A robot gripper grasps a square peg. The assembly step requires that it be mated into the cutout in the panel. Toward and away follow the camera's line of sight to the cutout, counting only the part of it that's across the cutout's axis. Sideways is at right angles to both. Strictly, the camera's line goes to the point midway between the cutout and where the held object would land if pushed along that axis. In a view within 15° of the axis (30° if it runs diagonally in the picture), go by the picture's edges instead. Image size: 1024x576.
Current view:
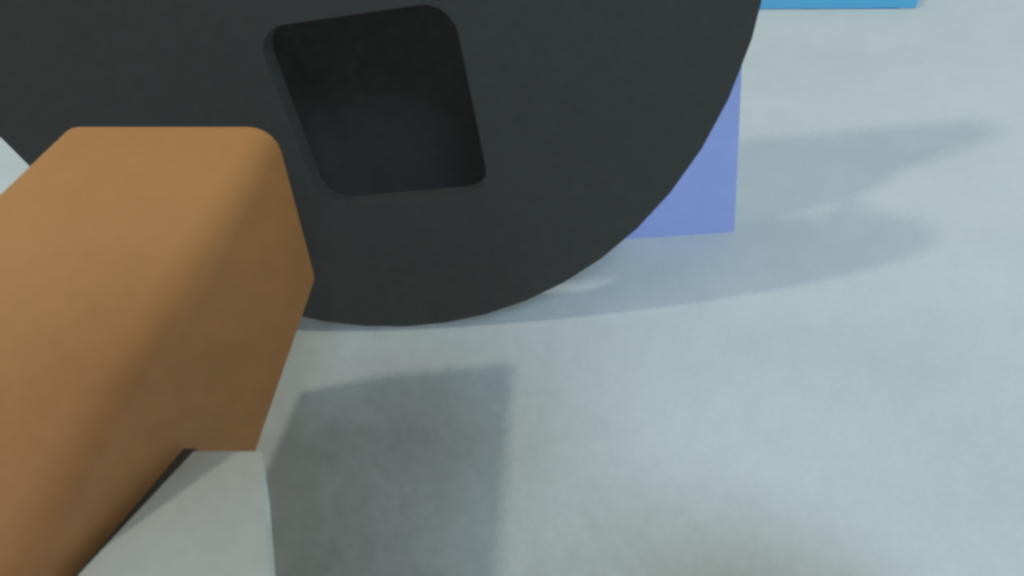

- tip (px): (199, 217)
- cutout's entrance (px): (379, 116)
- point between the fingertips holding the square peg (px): (37, 472)
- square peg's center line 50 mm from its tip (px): (4, 535)
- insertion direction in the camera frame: [0.13, -0.61, 0.79]
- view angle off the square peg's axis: 43°
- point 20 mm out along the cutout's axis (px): (339, 171)
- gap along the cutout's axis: 24 mm
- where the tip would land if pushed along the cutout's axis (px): (266, 148)
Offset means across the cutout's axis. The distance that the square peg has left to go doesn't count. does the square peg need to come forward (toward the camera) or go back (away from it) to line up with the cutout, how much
forward, 20 mm
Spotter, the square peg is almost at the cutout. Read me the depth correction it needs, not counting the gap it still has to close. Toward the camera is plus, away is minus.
+20 mm
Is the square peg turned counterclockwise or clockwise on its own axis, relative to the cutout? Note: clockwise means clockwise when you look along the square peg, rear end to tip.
clockwise
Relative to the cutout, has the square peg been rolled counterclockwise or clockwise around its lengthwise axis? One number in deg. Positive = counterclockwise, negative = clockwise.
-10
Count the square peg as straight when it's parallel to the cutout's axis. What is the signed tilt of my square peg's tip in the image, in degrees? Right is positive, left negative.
-8°
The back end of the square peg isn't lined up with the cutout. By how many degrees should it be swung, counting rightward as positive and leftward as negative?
-8°
